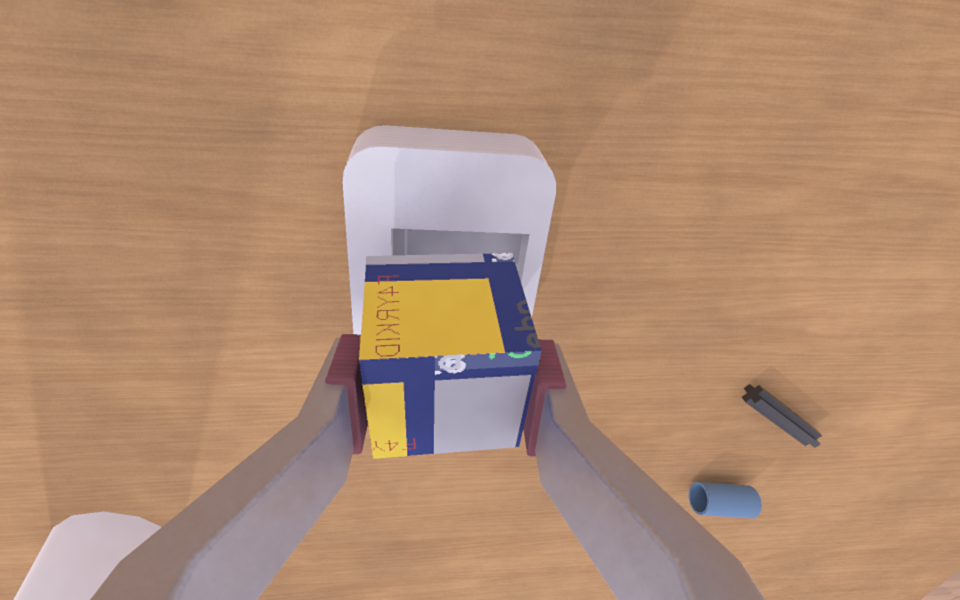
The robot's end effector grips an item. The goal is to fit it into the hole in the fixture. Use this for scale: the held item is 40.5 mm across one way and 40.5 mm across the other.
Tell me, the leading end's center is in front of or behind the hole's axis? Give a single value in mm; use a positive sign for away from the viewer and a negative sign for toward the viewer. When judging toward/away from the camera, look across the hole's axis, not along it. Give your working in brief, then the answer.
Leading end at x=439, y=307, hole at x=457, y=288
Gap along the axis ≈ 12.5 mm
Pushed straight in, it lands at x=438, y=285
Its miss has a component of 4.9 px toward the viewer
Scale that way ≈ 2.53 px/mm
Offset = 4.9 / 2.53 = 1.9 mm
Final answer: -1.9
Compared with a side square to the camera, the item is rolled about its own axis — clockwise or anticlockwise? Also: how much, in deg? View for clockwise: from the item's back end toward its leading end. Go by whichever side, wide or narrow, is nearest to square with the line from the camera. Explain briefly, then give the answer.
Across its leading end, its midline runs from x=372, y=310 to x=504, y=305
Square to the camera, that would run from x=372, y=314 to x=505, y=301
So it's rolled about 5° clockwise
Final answer: 5° clockwise
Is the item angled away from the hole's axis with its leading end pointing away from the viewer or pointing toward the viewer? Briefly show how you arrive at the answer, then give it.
Leading end at x=439, y=307
30 mm back along its center line: x=447, y=386
If it were straight, that would be at x=442, y=377
The difference has a component of 9.9 px away from the viewer
At about 2.78 px/mm, that's 9.9 / 2.78 = 3.6 mm
Its back end leans asin(3.6 / 30) = 7° that way, so its leading end points toward the viewer
Final answer: Toward
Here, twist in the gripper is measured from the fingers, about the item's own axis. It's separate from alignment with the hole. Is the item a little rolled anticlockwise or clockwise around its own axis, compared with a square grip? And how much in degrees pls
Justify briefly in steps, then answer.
Across its leading end, its midline runs from x=372, y=310 to x=504, y=305
Square in the fingers, that would run from x=372, y=310 to x=504, y=305
So it's rolled about 0°
Final answer: 0°
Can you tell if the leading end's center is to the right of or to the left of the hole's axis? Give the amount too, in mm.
5.9 mm left
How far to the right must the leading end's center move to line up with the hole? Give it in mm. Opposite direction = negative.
5.9
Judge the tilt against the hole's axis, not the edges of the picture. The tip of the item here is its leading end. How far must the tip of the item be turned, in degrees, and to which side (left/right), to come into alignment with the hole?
2 degrees, right
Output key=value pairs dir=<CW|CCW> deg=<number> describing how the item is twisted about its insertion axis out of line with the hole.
dir=CCW deg=2
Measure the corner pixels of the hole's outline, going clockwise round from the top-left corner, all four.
x=391, y=228, x=529, y=234, x=511, y=339, x=392, y=337
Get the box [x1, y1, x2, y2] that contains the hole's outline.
[391, 228, 529, 339]
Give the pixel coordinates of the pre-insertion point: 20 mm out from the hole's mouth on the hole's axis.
x=460, y=326
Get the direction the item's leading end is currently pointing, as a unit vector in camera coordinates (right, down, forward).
[-0.13, -0.67, 0.73]
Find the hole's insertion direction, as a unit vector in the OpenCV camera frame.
[-0.09, -0.58, 0.81]
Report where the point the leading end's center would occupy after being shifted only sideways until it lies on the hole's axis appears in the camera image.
x=459, y=311
